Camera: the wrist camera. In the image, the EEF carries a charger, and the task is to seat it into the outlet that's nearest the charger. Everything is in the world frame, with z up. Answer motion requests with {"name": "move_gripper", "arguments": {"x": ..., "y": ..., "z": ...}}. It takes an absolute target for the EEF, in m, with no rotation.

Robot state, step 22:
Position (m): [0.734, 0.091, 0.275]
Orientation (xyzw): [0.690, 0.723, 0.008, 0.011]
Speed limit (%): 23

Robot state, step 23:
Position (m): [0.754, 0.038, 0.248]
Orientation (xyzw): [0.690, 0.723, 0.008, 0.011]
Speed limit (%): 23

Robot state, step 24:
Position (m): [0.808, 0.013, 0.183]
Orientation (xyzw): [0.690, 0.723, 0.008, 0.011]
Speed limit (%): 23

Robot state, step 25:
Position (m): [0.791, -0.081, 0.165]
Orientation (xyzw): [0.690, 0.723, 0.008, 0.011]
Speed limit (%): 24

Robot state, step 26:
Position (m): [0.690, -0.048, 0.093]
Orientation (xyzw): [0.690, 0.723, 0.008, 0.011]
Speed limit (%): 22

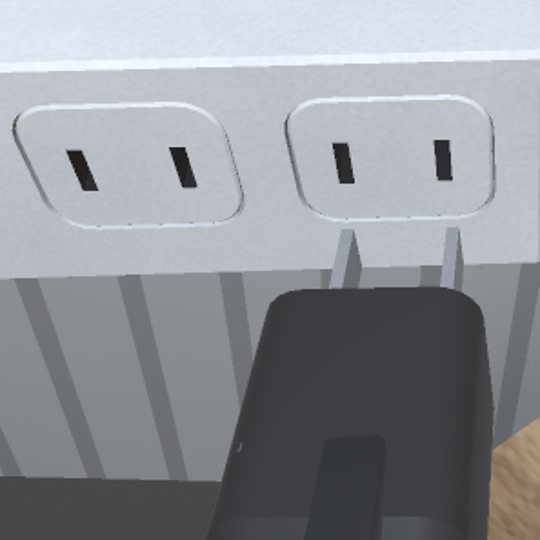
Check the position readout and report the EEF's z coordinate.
0.093 m
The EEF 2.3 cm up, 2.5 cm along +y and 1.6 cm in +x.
{"name": "move_gripper", "arguments": {"x": 0.706, "y": -0.023, "z": 0.116}}
